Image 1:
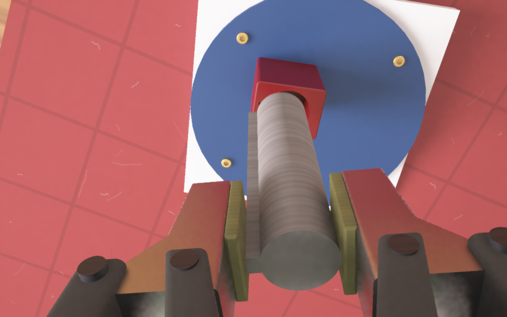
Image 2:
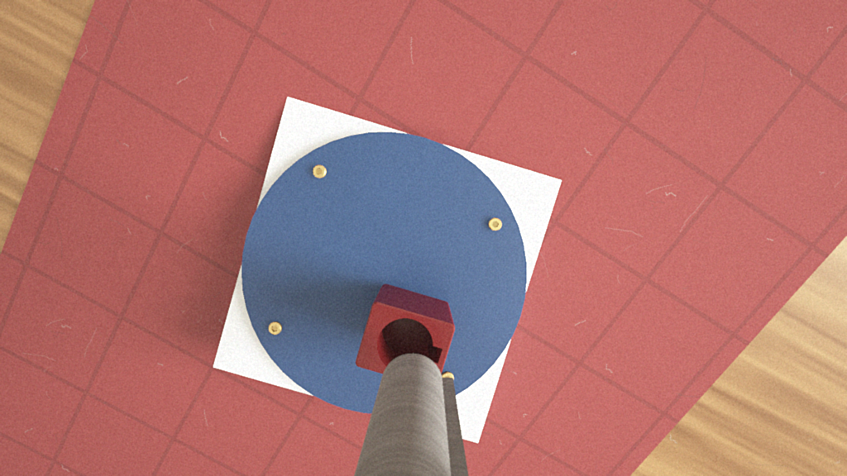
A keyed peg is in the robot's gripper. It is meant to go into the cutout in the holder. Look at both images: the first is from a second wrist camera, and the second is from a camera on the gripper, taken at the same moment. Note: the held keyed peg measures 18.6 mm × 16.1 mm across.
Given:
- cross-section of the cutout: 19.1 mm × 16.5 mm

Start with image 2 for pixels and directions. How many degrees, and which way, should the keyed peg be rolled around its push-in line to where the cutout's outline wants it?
14.4° clockwise.

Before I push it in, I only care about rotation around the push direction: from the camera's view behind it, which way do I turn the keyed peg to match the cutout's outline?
Clockwise

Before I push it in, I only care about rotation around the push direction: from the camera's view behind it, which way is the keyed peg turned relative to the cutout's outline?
Counterclockwise

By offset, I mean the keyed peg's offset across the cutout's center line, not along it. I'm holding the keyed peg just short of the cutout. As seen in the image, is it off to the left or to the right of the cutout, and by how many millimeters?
To the right, 3 mm

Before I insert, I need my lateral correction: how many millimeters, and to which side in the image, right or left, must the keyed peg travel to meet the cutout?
3 mm, left

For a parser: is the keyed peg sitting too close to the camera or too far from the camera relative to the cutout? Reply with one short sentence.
It is too far from the camera.
